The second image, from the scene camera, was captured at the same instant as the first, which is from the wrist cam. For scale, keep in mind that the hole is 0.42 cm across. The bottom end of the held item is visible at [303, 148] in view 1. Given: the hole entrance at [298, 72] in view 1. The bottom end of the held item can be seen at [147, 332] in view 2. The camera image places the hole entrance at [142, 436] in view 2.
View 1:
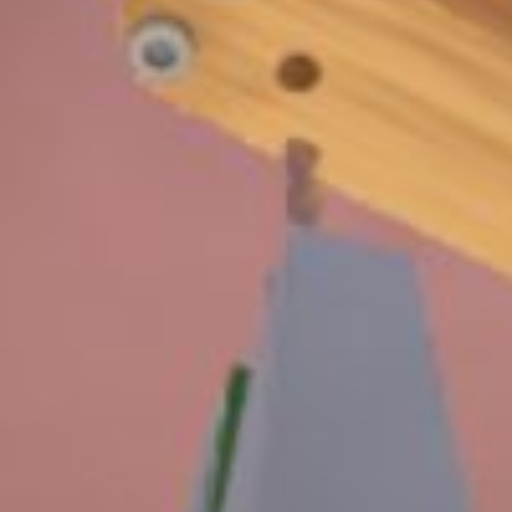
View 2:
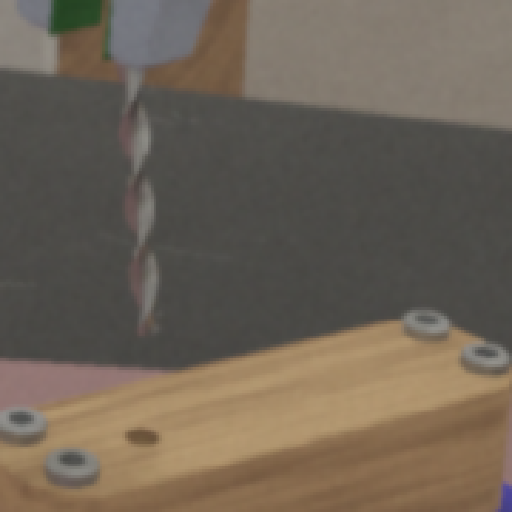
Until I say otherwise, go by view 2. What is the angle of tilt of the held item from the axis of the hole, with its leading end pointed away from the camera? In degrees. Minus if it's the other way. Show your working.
If it were straight, the held item would be seen about 65° from end-on
It's seen about 72° from end-on
Its rear end leans 72 - 65 = 7° away from the camera, so its leading end points toward the camera
Final answer: -7
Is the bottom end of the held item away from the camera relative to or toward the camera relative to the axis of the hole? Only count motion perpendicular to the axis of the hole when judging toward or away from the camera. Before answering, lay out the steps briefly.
View 2: leading end at [147, 332], hole at [142, 436]
View 1: leading end at [303, 148], hole at [298, 72]
Let g be the gap along the axis, d the offset away from view 2's camera, and s the offset to the right in view 2
s ≈ -0.2 mm
In view 2 it looks 11.7 mm out along the axis: 0.89 g + 0.46 d = 11.7
In view 1 it looks 0.9 mm across the axis (right is positive): 0.9 d + 0.44 s = 0.9
Solving: g = 12.6 mm, d = 1.1 mm
Final answer: away
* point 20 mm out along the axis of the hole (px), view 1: [289, 207]
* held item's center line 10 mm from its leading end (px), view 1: [307, 204]
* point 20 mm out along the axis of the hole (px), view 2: [152, 277]
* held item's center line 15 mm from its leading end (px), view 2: [139, 206]
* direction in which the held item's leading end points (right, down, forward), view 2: [0.07, 0.99, 0.11]
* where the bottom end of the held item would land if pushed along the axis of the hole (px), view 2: [140, 432]
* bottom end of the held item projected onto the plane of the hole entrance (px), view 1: [308, 67]
